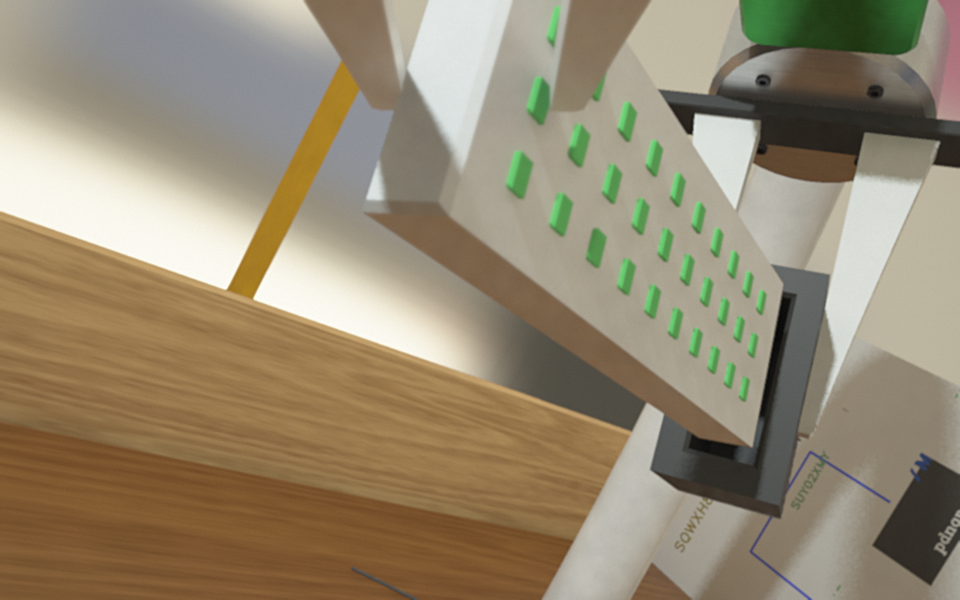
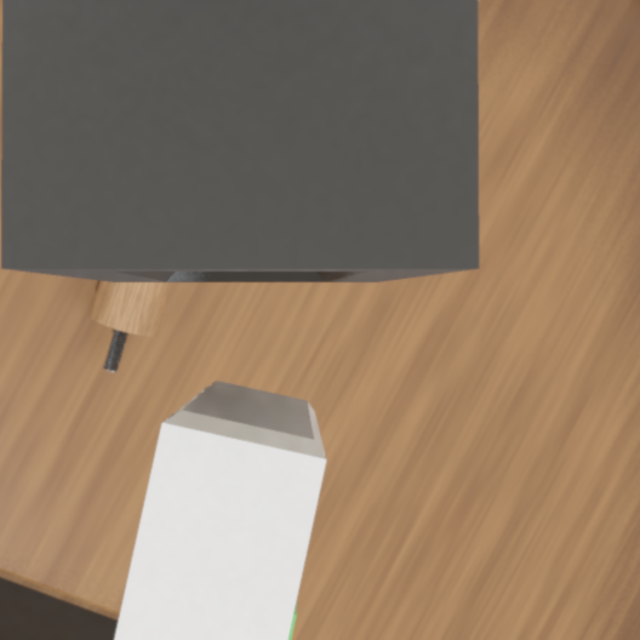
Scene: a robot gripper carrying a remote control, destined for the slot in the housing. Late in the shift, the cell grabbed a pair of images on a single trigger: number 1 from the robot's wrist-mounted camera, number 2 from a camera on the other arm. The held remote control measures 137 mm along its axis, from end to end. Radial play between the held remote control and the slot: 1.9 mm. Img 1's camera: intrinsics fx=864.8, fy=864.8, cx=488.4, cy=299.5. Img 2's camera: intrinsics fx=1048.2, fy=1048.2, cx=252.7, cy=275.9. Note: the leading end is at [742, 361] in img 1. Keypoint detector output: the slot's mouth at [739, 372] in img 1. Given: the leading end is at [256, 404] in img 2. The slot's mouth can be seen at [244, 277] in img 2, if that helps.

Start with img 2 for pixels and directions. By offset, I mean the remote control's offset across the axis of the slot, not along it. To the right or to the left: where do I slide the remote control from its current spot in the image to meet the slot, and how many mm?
To the left, 1.2 mm

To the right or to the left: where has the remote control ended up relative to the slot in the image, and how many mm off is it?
To the right, 1.2 mm

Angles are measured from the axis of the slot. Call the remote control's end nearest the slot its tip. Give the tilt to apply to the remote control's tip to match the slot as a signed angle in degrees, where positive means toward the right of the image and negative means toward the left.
-12°

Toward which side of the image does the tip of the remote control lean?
Right
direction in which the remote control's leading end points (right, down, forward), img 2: [0.21, -0.98, 0.03]
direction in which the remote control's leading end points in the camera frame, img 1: [0.50, 0.33, 0.80]

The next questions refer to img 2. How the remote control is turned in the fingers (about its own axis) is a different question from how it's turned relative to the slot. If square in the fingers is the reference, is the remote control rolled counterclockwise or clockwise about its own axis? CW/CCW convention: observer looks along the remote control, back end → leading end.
clockwise

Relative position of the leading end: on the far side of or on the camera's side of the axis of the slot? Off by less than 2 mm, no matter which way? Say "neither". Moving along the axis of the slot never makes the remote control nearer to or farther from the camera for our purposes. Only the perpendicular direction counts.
neither

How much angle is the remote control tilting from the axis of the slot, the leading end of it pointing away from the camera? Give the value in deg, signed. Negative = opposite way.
1

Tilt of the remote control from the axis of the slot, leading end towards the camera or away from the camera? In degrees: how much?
away, 1 deg
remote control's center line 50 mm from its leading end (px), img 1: [678, 294]
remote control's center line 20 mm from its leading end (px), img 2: [212, 607]
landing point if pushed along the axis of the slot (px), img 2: [256, 277]
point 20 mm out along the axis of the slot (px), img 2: [244, 483]

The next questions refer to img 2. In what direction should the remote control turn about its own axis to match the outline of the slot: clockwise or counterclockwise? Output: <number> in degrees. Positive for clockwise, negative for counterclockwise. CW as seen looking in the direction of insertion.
2
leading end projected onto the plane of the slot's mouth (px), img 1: [744, 372]
